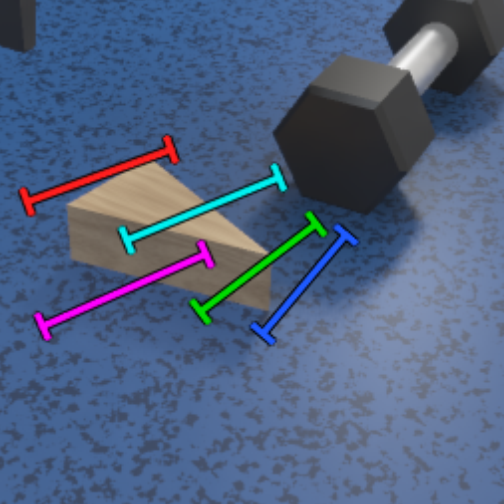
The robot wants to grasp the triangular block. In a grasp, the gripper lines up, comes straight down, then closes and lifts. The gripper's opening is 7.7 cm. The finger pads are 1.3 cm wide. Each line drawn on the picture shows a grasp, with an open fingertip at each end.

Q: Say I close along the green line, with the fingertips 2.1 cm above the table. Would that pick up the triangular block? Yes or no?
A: Yes
